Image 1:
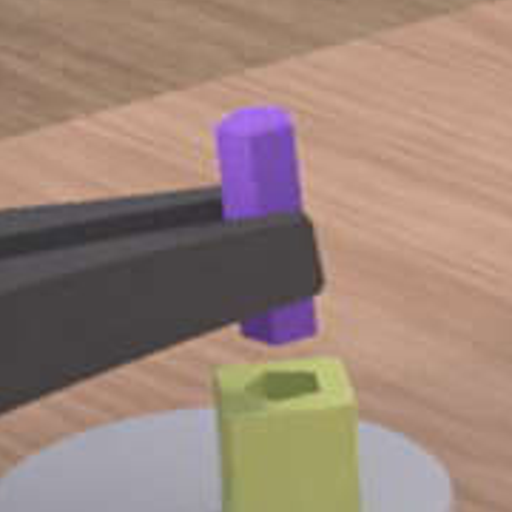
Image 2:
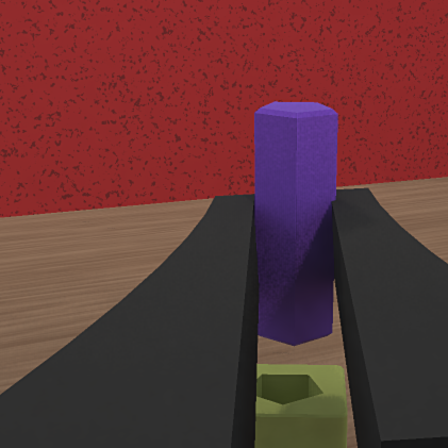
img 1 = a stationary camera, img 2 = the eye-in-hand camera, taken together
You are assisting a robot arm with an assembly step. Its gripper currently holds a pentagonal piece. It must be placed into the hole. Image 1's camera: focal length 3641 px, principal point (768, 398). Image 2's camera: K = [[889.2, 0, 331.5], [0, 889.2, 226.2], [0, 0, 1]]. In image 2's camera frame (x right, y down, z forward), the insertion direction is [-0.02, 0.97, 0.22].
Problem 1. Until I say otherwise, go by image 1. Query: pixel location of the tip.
(281, 332)

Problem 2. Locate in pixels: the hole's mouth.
(283, 385)

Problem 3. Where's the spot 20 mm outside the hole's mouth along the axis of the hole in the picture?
(277, 279)

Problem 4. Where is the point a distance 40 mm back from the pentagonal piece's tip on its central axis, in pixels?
(255, 117)

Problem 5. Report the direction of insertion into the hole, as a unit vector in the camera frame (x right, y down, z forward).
[0.00, 0.91, 0.41]

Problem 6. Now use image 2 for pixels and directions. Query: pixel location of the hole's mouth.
(284, 387)

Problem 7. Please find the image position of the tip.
(293, 331)

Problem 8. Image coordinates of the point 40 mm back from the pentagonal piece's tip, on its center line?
(296, 106)

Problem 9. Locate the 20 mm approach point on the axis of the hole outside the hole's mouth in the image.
(285, 280)

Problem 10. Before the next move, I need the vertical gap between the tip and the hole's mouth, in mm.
10.6 mm

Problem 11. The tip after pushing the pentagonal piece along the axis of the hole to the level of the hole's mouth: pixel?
(292, 387)

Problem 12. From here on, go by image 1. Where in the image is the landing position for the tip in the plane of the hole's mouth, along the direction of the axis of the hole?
(284, 388)

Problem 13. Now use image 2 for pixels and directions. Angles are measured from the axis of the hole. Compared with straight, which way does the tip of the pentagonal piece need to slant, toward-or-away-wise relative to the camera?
Toward the camera

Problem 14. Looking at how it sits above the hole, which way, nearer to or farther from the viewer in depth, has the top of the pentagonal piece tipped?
Toward the viewer

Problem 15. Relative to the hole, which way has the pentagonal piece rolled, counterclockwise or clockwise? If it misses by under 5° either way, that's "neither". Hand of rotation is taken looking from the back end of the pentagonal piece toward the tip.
neither

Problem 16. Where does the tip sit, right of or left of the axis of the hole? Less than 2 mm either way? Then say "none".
none

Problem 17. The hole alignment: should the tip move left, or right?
left
